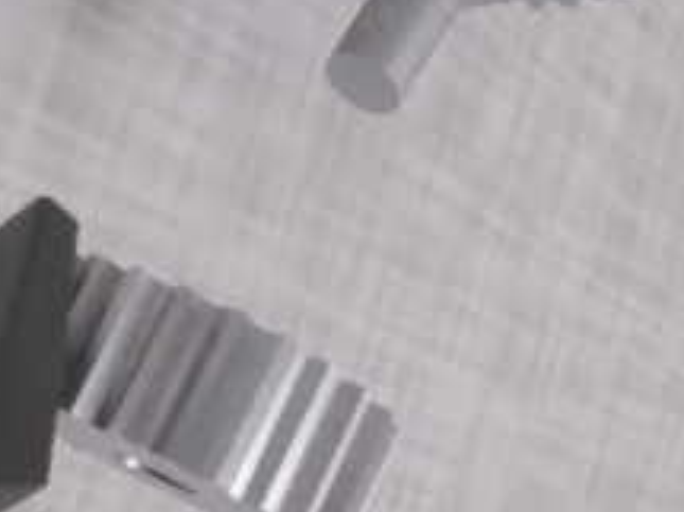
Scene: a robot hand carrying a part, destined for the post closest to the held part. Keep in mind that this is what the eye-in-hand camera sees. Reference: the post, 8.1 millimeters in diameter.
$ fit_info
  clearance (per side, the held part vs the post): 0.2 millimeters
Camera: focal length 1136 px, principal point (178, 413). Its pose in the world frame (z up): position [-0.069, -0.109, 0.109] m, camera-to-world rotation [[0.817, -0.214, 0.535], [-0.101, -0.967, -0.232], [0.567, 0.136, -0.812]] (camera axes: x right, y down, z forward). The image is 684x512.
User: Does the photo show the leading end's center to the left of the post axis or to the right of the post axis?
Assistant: right
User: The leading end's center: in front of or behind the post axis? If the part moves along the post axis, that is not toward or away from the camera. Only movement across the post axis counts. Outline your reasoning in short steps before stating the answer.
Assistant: Leading end at (212, 350), post at (362, 84)
Gap along the axis ≈ 30.5 mm
Pushed straight on, it lands at (384, 83)
Its miss has a component of 13.7 px toward the viewer
Scale that way ≈ 5.99 px/mm
Offset = 13.7 / 5.99 = 2.3 mm
Final answer: in front
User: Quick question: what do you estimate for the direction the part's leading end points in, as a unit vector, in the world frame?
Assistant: [0.62, 0.78, 0.02]
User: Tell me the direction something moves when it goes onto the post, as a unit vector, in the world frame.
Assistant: [0.73, 0.69, 0.00]
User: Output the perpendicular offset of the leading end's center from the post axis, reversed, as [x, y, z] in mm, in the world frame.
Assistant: [-0.1, 0.1, -2.8]
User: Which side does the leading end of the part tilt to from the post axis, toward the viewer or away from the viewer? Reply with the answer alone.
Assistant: toward
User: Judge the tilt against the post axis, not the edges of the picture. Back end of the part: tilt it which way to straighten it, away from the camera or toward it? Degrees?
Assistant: Toward the camera, 5°
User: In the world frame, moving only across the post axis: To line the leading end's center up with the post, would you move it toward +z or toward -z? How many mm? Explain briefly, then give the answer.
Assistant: Move to the right ≈ -1.7 mm, along [0.58, -0.61, 0.54]
Move away from the viewer ≈ 2.3 mm, along [0.37, -0.39, -0.84]
z: -1.7 × 0.54 + 2.3 × -0.84 = -2.8 mm
Final answer: -z, 2.8 mm
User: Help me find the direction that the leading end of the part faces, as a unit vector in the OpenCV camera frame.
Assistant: [0.44, -0.89, 0.13]
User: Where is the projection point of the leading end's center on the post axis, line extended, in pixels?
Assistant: (192, 346)
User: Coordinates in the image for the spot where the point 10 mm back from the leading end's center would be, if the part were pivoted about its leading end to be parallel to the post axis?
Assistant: (150, 446)
